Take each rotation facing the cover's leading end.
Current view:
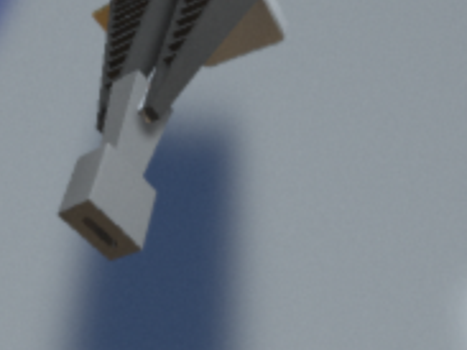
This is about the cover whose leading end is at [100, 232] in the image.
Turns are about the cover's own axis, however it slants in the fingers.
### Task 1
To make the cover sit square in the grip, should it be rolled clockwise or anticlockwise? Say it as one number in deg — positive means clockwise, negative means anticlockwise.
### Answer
2.2
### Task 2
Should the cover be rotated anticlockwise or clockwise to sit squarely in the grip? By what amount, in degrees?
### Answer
2.2 degrees clockwise
